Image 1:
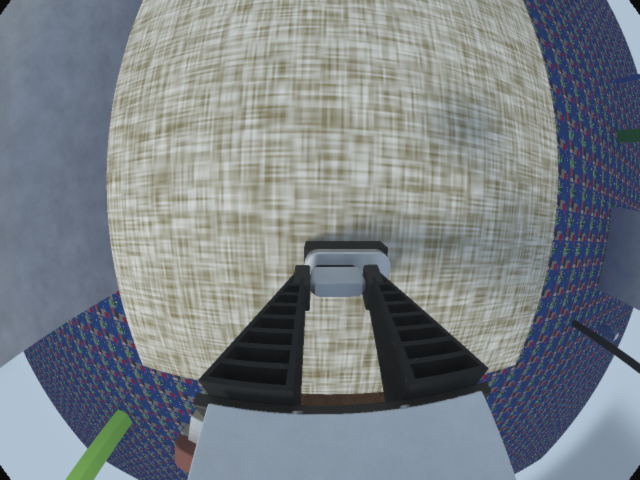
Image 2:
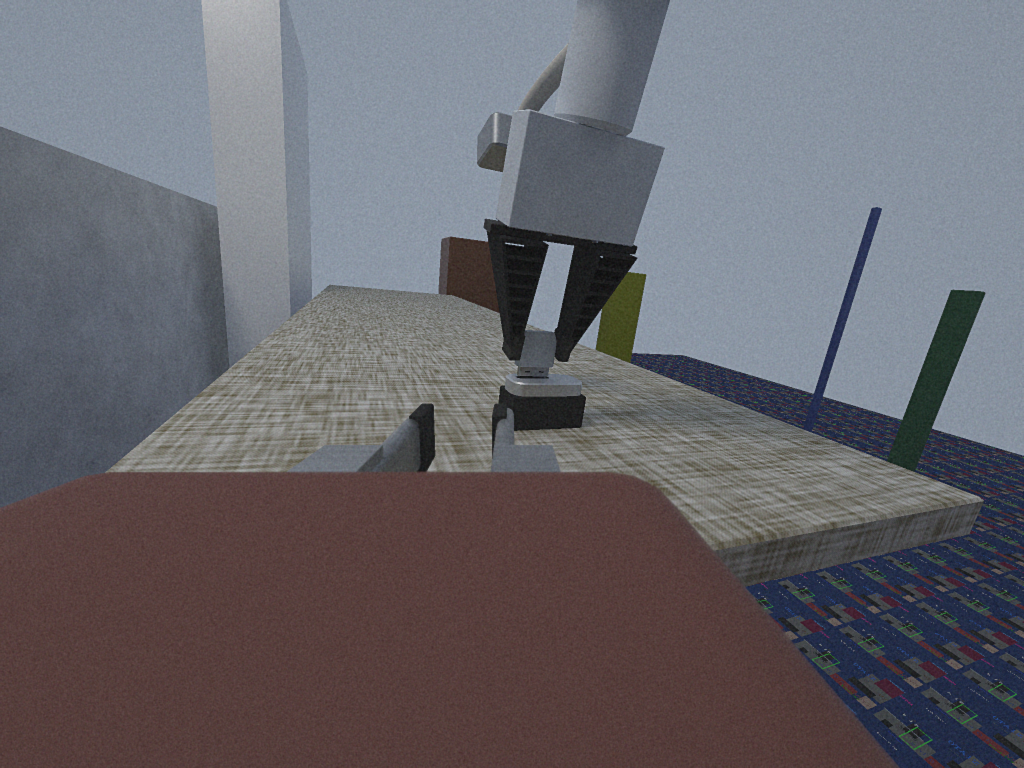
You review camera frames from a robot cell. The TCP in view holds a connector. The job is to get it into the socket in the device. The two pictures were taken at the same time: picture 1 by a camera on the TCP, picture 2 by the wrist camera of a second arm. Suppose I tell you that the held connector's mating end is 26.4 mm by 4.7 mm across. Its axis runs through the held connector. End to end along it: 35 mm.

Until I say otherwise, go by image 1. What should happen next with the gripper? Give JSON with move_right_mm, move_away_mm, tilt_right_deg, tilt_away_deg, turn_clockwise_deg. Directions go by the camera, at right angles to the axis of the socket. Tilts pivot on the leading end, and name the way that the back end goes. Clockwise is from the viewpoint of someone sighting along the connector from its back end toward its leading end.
{"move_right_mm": 0.1, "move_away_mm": 0.1, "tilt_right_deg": 0, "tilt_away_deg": 0, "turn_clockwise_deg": 0}

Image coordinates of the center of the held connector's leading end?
[334, 269]

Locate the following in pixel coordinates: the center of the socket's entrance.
[334, 269]

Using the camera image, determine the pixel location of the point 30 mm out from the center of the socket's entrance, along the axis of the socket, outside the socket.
[337, 286]

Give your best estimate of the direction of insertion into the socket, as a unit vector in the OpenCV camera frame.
[0.00, -0.20, 0.98]

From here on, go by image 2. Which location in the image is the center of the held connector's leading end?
[532, 375]

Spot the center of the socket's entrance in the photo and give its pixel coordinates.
[532, 377]

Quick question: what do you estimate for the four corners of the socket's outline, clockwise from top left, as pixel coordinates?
[515, 376], [546, 376], [549, 378], [518, 378]

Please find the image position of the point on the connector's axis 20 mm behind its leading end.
[535, 350]

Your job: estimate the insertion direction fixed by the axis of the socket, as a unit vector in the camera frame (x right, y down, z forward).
[-0.10, 0.96, 0.26]

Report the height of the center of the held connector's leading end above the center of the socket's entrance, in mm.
1.2

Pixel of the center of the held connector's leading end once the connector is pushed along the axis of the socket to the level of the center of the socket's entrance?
[532, 377]

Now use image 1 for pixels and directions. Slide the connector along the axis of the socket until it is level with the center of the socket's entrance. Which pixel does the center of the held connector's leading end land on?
[334, 269]

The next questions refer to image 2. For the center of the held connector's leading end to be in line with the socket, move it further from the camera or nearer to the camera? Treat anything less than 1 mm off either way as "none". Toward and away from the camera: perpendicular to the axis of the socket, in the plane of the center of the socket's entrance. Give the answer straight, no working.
none

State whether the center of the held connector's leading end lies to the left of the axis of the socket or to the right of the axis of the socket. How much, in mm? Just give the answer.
0.2 mm left
